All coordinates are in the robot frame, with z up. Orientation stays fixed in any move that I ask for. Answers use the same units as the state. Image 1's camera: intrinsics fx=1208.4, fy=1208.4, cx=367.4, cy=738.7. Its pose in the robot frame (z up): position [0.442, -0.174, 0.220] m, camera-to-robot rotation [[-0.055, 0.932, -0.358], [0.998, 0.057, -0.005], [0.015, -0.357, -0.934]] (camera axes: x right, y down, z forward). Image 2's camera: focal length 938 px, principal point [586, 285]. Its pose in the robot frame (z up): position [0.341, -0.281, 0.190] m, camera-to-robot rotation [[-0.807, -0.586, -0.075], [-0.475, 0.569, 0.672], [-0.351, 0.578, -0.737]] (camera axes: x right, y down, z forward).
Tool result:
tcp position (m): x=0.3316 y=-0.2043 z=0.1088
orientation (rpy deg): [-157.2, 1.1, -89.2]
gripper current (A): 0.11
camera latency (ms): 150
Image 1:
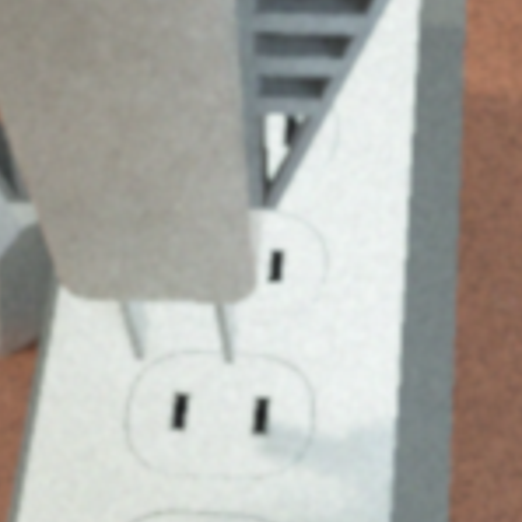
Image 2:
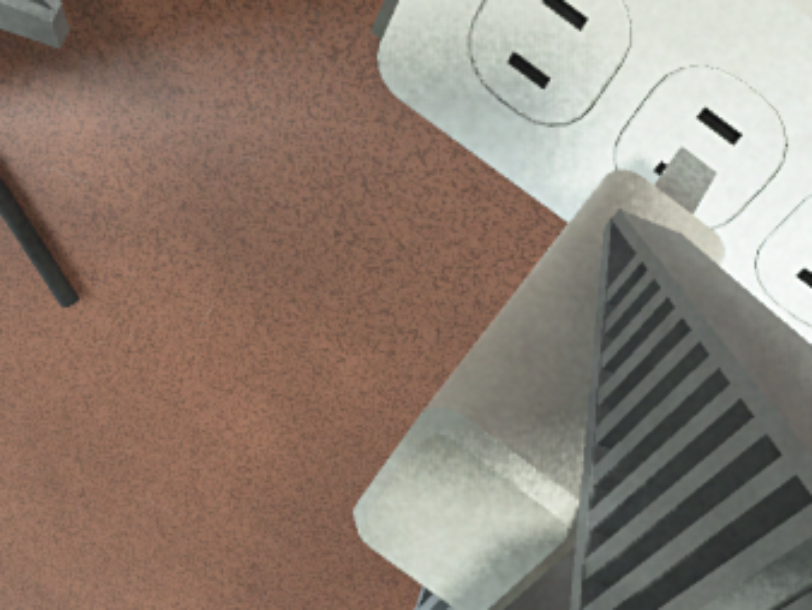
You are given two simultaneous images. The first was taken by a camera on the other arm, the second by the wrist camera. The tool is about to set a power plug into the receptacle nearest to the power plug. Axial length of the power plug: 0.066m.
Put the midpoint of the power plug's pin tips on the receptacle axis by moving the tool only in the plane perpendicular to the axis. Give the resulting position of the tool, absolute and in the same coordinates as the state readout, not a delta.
x=0.3308 y=-0.2013 z=0.1088
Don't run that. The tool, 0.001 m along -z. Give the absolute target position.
x=0.3316 y=-0.2043 z=0.1078
